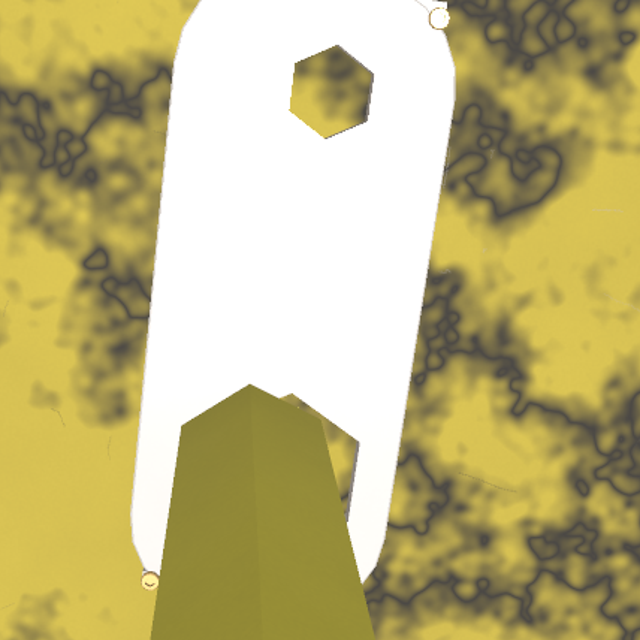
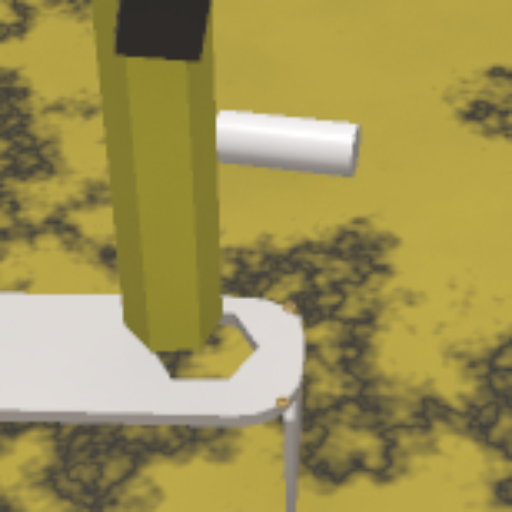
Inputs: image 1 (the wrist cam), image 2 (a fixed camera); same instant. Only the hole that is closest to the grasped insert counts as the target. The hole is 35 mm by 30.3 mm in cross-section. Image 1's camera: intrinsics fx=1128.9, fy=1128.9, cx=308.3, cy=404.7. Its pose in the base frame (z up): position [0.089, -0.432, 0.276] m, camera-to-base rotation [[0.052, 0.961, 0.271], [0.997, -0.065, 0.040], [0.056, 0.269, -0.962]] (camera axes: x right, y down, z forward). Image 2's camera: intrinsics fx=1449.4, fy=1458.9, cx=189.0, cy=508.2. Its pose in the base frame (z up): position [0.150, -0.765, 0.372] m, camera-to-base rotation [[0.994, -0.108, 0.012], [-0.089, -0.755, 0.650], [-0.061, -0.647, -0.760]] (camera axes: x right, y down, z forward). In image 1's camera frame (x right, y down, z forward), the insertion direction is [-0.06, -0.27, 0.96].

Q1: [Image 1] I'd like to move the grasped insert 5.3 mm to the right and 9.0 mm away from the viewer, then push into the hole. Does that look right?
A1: No. Twist the grasped insert 9° clockwise, as seen from its tail end. Then make that move, and slide it straight in.
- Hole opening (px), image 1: (281, 474)
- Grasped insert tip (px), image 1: (252, 460)
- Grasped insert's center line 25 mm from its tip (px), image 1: (255, 510)
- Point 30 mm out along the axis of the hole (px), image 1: (286, 529)
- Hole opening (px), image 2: (203, 345)
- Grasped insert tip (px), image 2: (173, 321)
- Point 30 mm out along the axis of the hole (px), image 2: (198, 272)
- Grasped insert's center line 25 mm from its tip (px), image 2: (168, 256)
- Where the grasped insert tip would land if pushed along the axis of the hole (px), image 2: (177, 360)
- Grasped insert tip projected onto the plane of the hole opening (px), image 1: (252, 434)
